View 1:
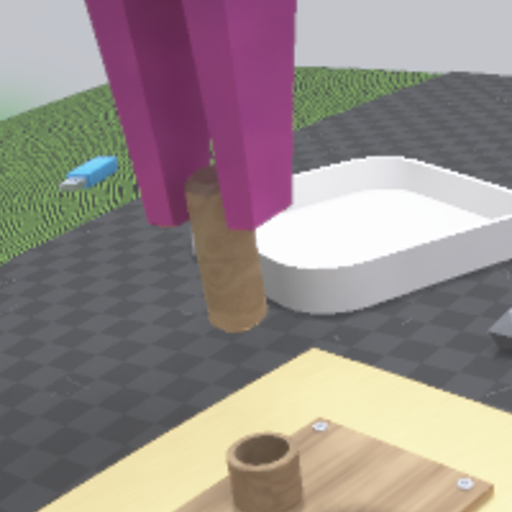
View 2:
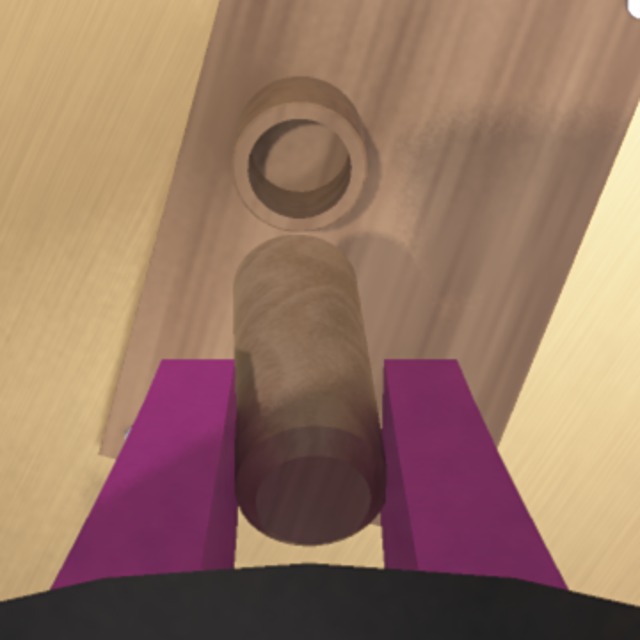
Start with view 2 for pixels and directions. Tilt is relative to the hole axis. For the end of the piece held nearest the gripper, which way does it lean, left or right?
right

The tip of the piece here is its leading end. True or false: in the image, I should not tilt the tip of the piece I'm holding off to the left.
True

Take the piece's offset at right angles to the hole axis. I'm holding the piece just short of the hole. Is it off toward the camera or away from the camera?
It's off away from the camera.

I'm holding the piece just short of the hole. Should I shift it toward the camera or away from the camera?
I should shift it toward the camera.

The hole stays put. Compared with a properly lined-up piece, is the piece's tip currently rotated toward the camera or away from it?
The tip is rotated 8° toward the camera.

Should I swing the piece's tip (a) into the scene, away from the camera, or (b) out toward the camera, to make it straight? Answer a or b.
a
